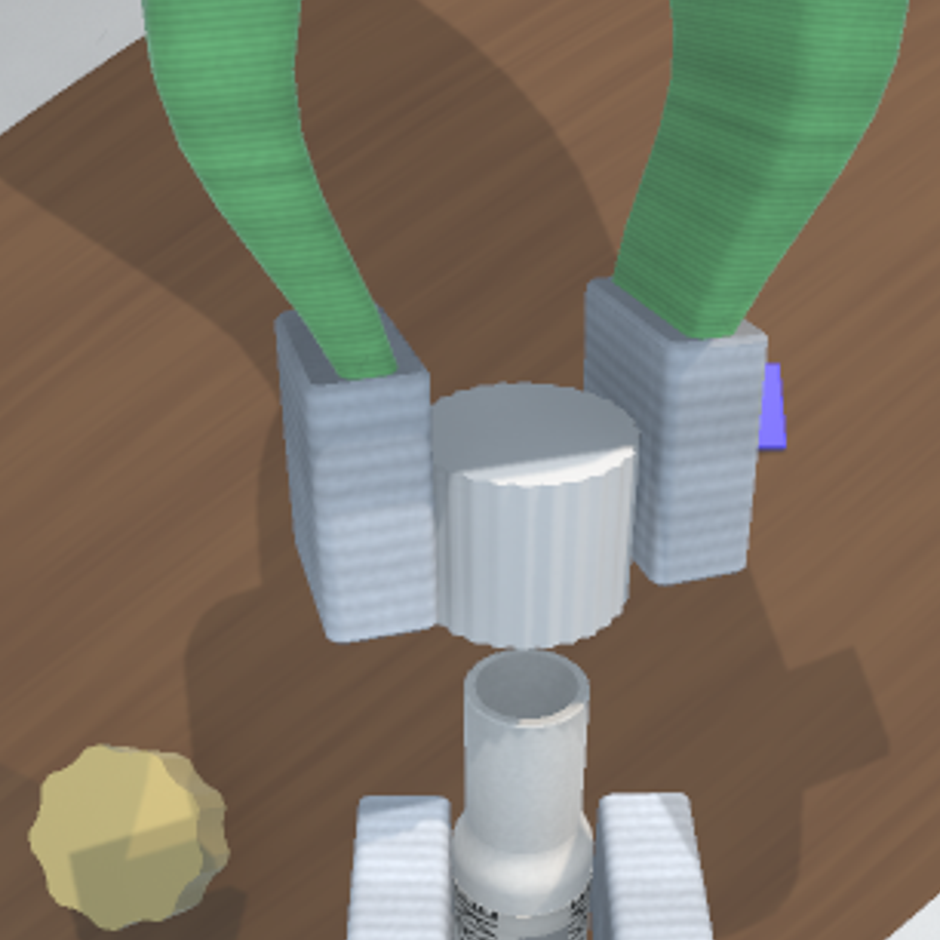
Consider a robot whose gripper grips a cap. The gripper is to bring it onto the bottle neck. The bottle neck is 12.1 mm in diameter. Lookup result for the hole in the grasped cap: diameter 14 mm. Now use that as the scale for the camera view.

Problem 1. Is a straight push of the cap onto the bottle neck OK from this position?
Yes. It's lined up and straight, so guide it straight on.
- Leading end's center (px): (522,585)
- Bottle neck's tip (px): (526,685)
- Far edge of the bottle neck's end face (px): (527,647)
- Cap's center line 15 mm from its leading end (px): (525,435)
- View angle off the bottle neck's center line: 51 degrees
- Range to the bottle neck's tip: 11.3 cm
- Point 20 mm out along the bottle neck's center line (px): (531,505)
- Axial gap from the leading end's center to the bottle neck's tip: 12.0 mm
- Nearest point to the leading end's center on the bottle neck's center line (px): (529,581)
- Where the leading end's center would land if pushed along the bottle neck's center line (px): (520,688)
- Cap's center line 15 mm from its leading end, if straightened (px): (525,435)
